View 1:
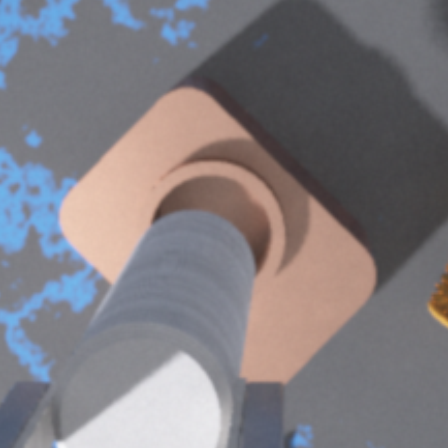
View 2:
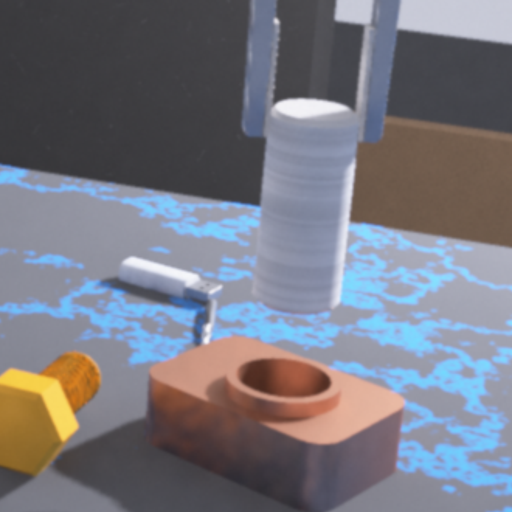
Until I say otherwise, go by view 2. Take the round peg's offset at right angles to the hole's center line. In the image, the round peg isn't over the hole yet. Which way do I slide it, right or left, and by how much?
Left, 1.3 mm

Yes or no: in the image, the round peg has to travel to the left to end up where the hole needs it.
Yes

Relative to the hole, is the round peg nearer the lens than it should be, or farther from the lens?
Nearer
